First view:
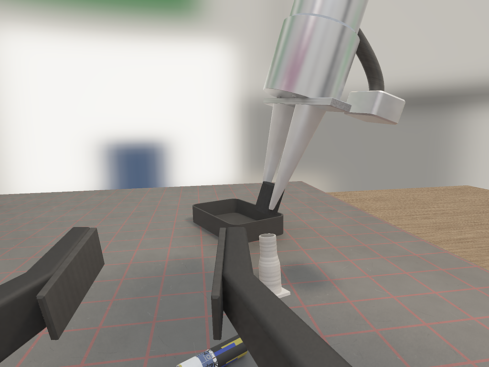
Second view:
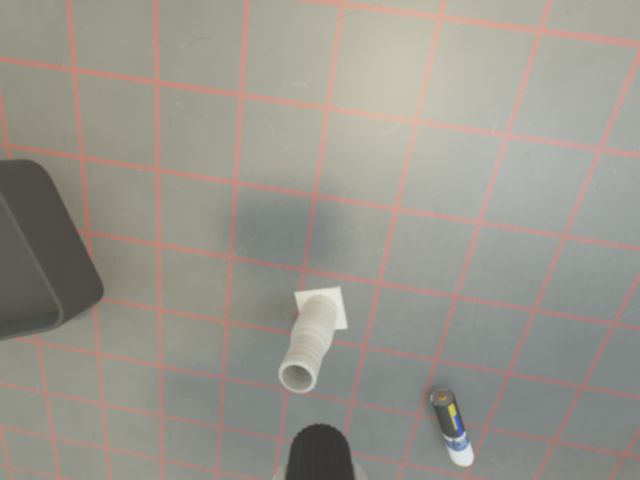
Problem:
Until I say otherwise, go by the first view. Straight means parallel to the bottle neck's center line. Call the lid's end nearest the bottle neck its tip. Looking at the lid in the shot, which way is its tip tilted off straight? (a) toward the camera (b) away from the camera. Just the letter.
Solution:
b
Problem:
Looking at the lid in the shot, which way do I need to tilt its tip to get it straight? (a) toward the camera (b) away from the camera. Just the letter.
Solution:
a
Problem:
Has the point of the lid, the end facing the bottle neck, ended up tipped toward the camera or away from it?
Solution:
Away from it
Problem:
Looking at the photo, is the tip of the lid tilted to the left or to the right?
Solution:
To the left.
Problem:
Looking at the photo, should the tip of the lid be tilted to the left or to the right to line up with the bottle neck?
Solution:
To the right.
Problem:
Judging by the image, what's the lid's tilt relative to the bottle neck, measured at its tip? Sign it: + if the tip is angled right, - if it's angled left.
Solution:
-21°
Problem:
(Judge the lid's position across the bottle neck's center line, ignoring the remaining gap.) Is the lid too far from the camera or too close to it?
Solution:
Too close to the camera, by 16.7 mm.
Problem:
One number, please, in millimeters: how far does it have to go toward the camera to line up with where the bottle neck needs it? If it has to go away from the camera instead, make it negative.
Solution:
-16.7 mm
